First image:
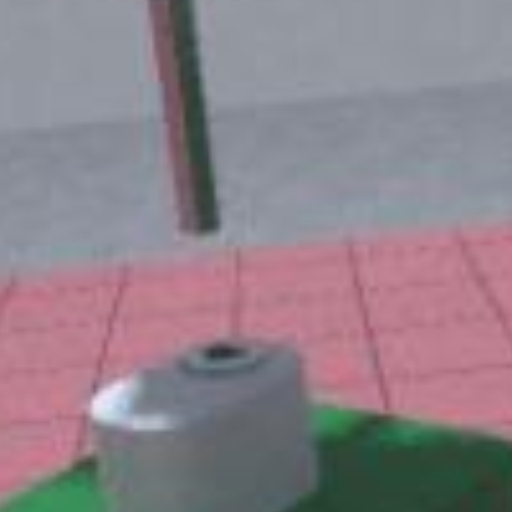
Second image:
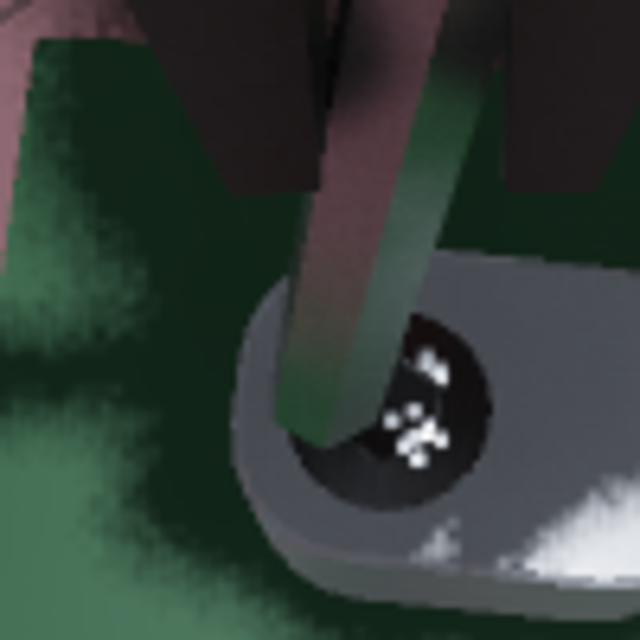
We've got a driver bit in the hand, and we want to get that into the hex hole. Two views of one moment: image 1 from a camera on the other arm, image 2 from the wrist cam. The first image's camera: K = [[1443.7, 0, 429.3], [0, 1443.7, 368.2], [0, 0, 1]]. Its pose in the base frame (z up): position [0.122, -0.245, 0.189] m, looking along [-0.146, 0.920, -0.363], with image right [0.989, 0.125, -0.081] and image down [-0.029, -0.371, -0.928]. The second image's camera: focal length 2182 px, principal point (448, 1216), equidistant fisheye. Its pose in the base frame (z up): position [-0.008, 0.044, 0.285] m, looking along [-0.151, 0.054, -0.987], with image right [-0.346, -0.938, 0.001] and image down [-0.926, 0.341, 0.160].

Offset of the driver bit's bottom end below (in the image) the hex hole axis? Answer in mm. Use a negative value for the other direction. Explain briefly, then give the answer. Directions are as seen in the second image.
Bottom at (323, 397), hex hole at (388, 407)
Gap along the axis ≈ 26.0 mm
Pushed straight in, it lands at (339, 456)
Its miss has a component of 48.7 px toward the bottom of the picture
Scale that way ≈ 10.43 px/mm
Offset = 48.7 / 10.43 = 4.7 mm
=> 4.7

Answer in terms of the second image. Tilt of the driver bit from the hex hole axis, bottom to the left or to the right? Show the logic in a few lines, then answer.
Bottom at (323, 397)
50 mm back along its center line: (390, 133)
If it were straight, that would be at (277, 220)
The difference has a component of 111.5 px to the right
At about 17.14 px/mm, that's 111.5 / 17.14 = 6.5 mm
Its top leans asin(6.5 / 50) = 7° that way, so its bottom points to the left
=> Left

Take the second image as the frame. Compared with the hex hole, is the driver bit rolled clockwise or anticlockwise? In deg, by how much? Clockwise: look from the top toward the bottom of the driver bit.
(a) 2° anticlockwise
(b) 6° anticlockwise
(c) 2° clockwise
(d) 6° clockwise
b

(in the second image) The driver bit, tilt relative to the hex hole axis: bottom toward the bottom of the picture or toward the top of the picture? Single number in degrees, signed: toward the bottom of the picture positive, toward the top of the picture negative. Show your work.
Bottom at (323, 397)
50 mm back along its center line: (390, 133)
If it were straight, that would be at (277, 220)
The difference has a component of 89.7 px toward the top of the picture
At about 15.71 px/mm, that's 89.7 / 15.71 = 5.7 mm
Its top leans asin(5.7 / 50) = 7° that way, so its bottom points toward the bottom of the picture
=> 7

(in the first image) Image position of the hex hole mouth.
(223, 352)

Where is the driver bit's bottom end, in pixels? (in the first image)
(201, 227)

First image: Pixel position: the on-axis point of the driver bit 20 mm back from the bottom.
(189, 138)

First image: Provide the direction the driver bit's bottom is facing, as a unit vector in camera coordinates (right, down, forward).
[0.04, 0.86, 0.52]

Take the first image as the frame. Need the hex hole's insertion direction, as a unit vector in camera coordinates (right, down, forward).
[0.08, 0.93, 0.36]

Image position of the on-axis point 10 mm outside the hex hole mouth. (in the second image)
(385, 384)

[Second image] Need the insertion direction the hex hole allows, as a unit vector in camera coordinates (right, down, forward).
[0.00, -0.16, 0.99]

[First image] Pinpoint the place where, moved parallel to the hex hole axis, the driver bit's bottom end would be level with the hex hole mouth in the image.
(218, 342)

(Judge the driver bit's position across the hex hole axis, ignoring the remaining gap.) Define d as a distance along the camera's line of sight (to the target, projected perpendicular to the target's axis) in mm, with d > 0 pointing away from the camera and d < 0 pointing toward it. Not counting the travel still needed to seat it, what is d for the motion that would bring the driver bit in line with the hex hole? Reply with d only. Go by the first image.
-6.4

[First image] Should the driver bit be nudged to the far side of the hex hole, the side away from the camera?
No
